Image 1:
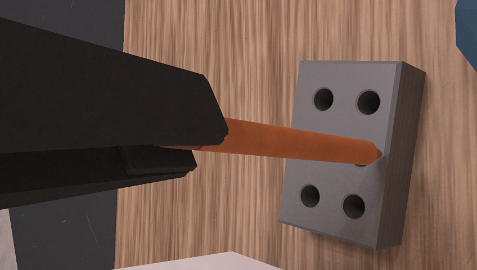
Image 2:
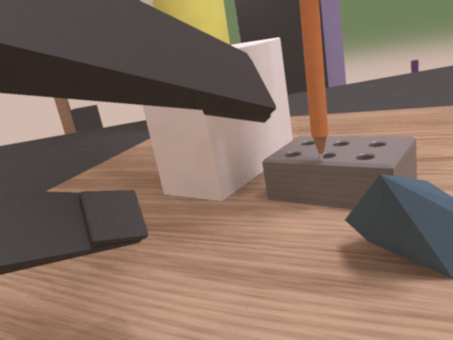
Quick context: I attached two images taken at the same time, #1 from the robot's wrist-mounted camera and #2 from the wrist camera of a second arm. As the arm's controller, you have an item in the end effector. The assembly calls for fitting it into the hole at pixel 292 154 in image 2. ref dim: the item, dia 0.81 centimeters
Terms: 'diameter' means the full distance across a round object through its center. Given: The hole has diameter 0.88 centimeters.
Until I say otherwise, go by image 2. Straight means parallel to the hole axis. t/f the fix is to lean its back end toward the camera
true

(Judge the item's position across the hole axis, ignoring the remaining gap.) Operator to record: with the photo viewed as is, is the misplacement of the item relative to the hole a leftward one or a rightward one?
Rightward

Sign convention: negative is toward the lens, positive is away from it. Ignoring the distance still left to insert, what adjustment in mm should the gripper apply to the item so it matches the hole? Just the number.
17.5

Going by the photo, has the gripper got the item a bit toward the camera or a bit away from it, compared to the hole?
A bit toward the camera, 17.5 mm.
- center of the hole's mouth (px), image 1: (353, 206)
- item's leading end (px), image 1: (383, 155)
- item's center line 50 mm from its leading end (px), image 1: (296, 144)
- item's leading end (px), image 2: (321, 159)
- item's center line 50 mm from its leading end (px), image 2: (313, 53)
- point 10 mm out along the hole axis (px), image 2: (290, 136)
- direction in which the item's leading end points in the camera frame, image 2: [0.14, 0.95, 0.29]
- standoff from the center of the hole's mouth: 1.2 mm
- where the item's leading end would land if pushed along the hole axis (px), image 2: (321, 161)
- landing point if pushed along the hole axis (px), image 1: (384, 155)
